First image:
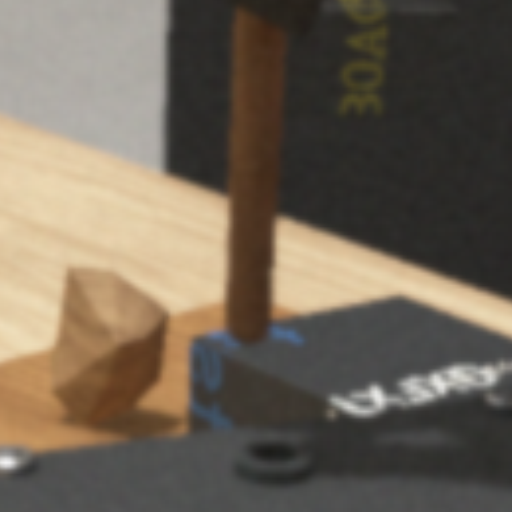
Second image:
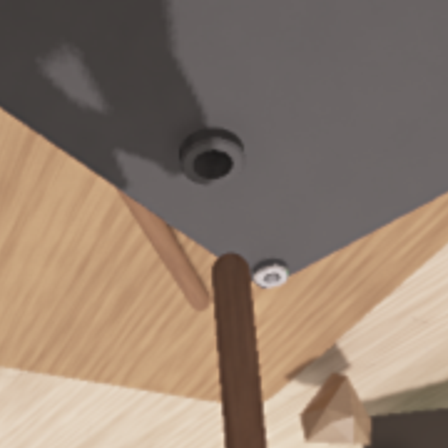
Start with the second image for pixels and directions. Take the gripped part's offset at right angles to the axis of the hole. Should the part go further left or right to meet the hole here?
left

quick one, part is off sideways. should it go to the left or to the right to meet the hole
to the left

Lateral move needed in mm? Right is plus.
-0.8 mm

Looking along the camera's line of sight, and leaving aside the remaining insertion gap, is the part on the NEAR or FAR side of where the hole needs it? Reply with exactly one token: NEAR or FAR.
FAR

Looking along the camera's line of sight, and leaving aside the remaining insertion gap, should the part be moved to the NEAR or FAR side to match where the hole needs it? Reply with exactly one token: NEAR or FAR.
NEAR
